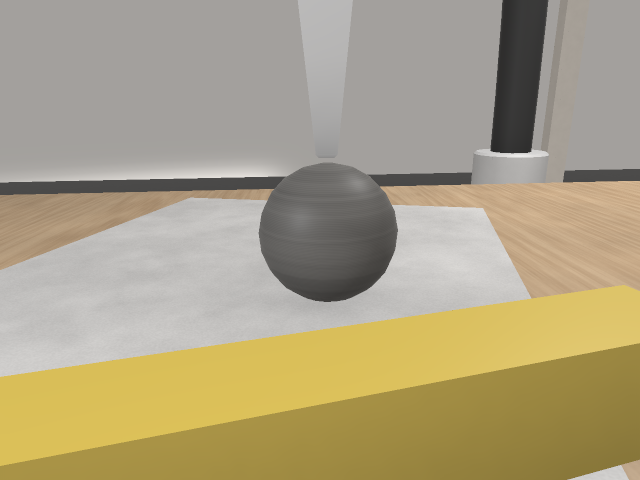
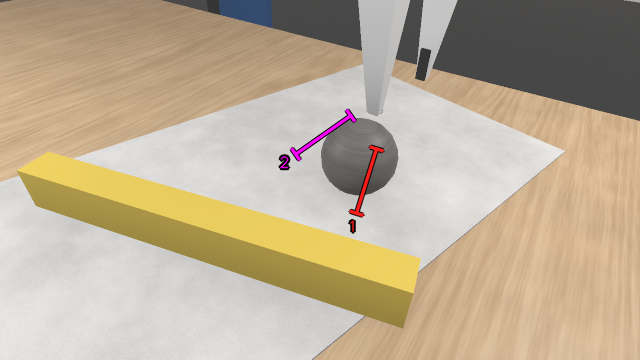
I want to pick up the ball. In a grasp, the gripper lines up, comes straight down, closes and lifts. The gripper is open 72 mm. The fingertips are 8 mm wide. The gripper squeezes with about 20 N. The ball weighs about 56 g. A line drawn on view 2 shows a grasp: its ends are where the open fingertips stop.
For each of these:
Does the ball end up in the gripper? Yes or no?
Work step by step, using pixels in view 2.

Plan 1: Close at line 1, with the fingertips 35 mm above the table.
Open fingertips: (356, 213) and (376, 148)
Way in: a finger hits the ball at (374, 124).
Answer: No
